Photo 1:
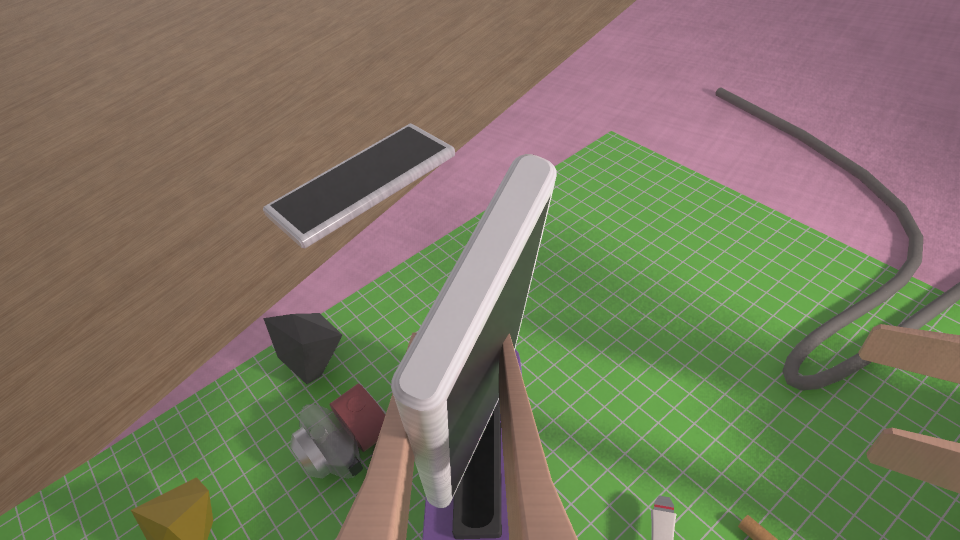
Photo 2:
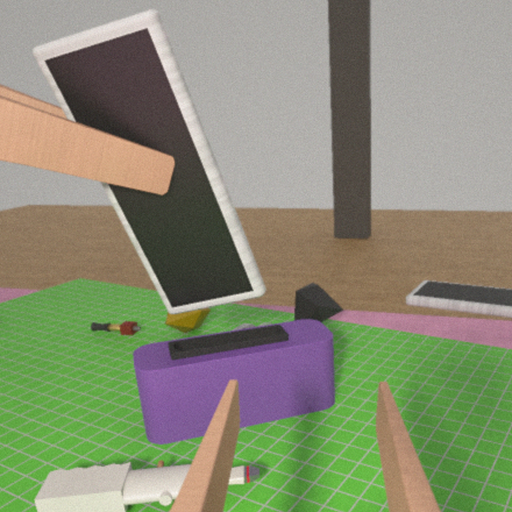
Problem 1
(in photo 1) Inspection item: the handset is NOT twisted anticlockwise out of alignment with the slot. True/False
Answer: True
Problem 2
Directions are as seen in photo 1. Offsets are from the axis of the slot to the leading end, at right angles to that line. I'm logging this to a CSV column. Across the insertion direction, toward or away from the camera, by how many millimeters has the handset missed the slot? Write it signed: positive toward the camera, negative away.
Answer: 3.3
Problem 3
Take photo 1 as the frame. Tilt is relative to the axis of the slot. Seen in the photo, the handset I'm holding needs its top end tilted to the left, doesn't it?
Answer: Yes
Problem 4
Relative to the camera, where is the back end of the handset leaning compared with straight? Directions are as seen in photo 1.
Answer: Toward the camera
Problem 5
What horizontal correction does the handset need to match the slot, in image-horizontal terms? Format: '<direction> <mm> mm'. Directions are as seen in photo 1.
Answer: right 1.6 mm
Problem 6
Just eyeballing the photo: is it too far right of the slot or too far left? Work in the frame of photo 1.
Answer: It's too far left.
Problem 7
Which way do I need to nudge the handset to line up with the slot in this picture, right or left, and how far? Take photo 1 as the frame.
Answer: Right, 1.6 mm
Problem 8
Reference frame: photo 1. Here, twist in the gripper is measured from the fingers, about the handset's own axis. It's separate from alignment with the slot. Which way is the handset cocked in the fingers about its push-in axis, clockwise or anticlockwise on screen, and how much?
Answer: clockwise, 25°
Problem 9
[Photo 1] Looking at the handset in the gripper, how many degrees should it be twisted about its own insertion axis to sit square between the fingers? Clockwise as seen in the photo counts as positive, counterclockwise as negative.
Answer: -25°
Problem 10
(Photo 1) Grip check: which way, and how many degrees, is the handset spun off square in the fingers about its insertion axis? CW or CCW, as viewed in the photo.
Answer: CW 25°
